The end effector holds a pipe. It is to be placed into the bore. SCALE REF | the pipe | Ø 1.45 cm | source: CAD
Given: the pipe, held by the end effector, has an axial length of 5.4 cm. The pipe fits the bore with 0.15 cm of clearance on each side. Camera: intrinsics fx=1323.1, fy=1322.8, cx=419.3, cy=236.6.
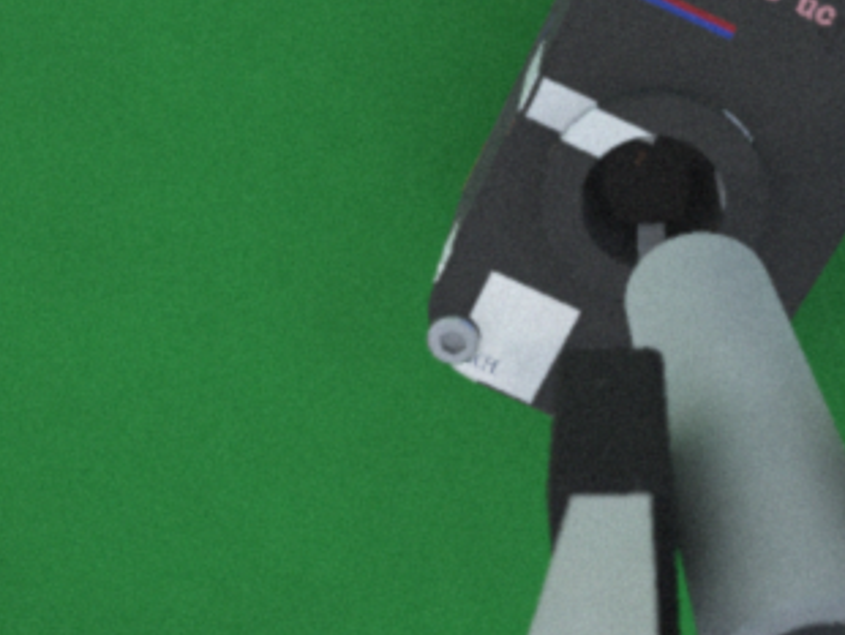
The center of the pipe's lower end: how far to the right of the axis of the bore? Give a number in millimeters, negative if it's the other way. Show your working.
Leading end at (697, 298), bore at (652, 203)
Gap along the axis ≈ 28.8 mm
Pushed straight in, it lands at (683, 200)
Its miss has a component of 31.1 px to the right
Scale that way ≈ 8.39 px/mm
Offset = 31.1 / 8.39 = 3.7 mm
Final answer: 3.7
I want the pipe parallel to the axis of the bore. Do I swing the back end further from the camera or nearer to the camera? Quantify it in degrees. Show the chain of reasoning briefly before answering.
If it were straight, the pipe would be seen about 24° from end-on
It's seen about 29° from end-on
Its back end leans 29 - 24 = 5° further from the camera, so its leading end points nearer to the camera
Final answer: 5° nearer
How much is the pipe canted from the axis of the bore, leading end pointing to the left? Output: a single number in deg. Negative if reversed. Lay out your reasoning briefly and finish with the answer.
Leading end at (697, 298)
30 mm back along its center line: (753, 469)
If it were straight, that would be at (720, 451)
The difference has a component of 32.0 px to the right
At about 12.75 px/mm, that's 32.0 / 12.75 = 2.5 mm
Its back end leans asin(2.5 / 30) = 5° that way, so its leading end points to the left
Final answer: 5
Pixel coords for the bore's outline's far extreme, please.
(660, 269)
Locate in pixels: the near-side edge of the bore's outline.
(644, 135)
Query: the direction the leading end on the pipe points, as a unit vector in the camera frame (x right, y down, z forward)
[0.04, -0.42, 0.91]
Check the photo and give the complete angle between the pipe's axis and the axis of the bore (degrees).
6
